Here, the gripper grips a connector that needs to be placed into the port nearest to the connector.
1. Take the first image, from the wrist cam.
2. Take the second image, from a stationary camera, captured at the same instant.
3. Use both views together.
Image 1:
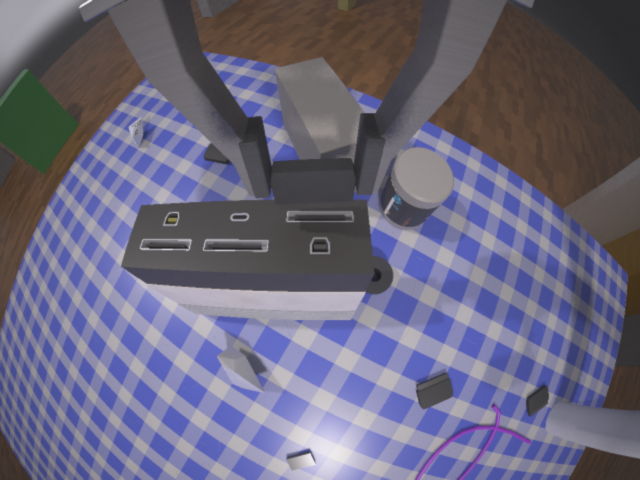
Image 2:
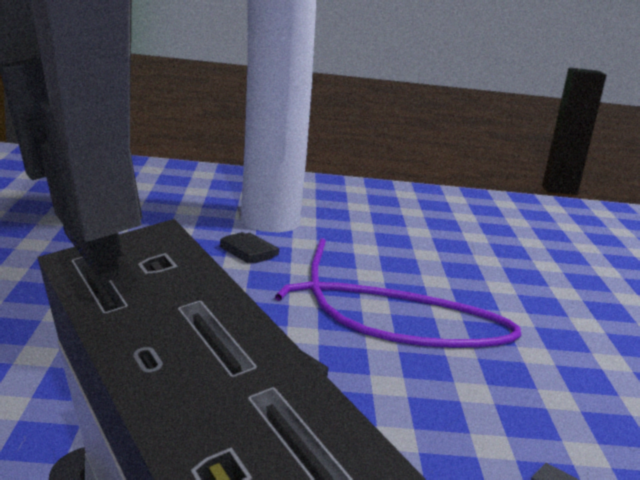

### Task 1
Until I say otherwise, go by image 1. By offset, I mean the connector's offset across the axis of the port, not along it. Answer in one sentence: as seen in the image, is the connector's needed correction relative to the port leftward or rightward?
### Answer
Its needed correction is rightward.
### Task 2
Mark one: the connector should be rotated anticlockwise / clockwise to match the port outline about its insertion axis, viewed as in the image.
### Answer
clockwise
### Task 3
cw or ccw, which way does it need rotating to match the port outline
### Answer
cw
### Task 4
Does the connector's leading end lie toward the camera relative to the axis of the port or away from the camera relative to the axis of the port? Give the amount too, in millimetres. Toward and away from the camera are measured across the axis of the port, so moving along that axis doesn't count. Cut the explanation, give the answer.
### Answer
away, 1 mm
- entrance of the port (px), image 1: (320, 216)
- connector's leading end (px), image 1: (314, 204)
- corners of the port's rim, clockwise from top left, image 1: (288, 212), (352, 212), (352, 221), (287, 221)
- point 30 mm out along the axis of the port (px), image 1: (320, 179)
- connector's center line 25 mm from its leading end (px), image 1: (312, 170)
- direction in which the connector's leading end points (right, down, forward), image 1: [0.03, 0.47, 0.88]
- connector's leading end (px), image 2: (91, 254)
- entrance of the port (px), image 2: (98, 281)
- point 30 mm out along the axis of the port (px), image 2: (76, 185)
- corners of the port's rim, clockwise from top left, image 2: (73, 260), (91, 254), (126, 306), (105, 312)
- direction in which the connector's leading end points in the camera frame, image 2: [0.05, 0.88, 0.47]
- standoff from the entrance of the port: 10 mm
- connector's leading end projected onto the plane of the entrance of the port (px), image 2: (98, 286)
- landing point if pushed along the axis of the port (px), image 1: (314, 215)
